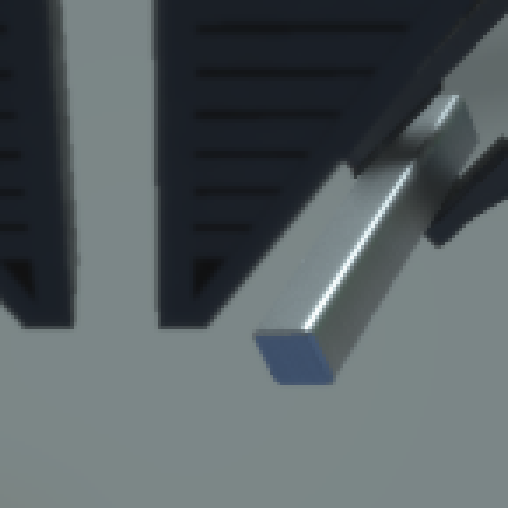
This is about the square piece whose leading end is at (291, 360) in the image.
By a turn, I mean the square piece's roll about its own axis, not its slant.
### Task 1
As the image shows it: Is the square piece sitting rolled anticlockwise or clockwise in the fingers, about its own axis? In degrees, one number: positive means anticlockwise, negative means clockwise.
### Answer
-30
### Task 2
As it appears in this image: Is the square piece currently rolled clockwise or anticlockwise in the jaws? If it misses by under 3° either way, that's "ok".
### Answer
clockwise
